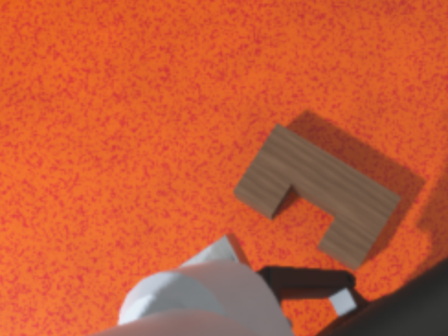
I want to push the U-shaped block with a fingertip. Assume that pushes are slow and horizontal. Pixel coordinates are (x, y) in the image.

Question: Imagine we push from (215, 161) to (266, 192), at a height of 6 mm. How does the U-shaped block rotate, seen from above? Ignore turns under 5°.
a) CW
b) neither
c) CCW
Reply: c
